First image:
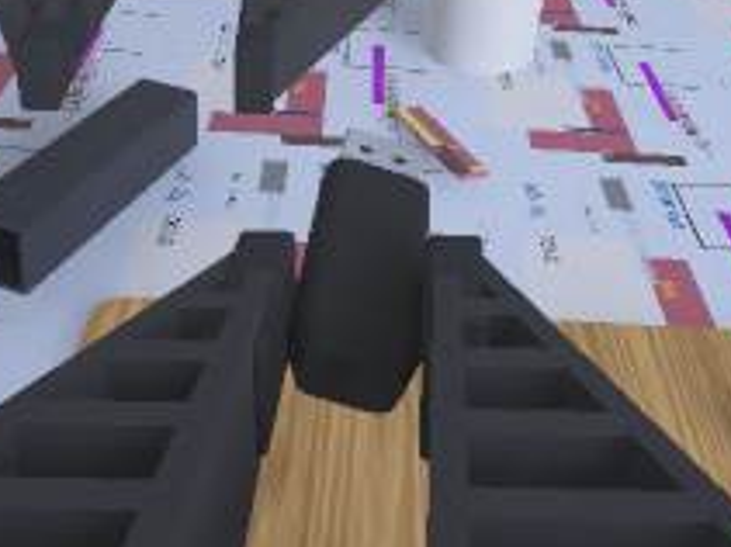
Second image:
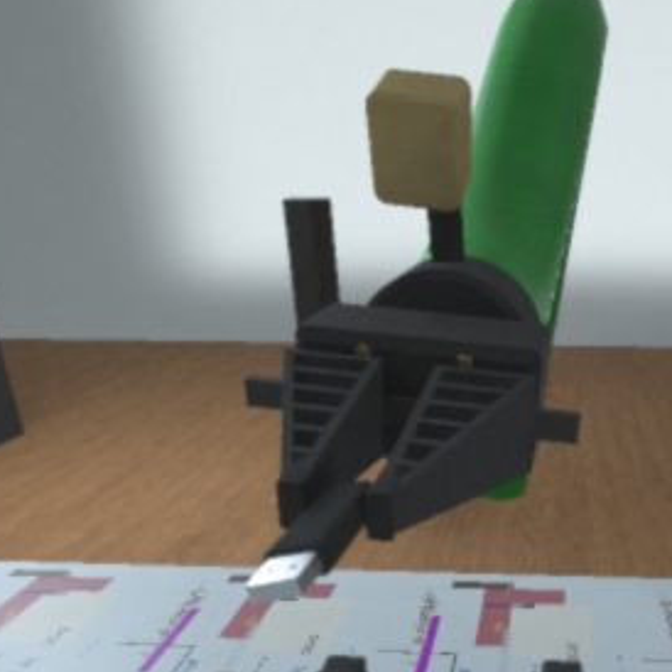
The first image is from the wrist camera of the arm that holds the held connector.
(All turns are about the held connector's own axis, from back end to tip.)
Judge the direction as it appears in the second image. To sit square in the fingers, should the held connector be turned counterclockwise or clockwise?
clockwise
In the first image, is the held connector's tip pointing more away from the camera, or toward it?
away
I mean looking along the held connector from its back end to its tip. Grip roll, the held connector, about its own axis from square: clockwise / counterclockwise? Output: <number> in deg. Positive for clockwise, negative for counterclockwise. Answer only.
19
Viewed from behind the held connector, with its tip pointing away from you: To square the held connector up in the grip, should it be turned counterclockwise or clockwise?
counterclockwise
